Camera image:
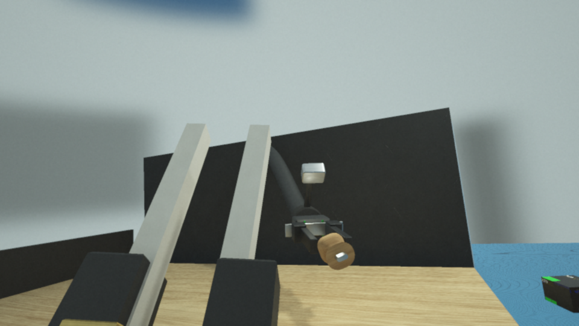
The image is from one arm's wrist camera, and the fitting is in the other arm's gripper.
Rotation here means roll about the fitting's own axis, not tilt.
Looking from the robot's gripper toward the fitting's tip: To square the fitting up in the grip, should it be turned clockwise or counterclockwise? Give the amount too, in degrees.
Counterclockwise, 20 degrees
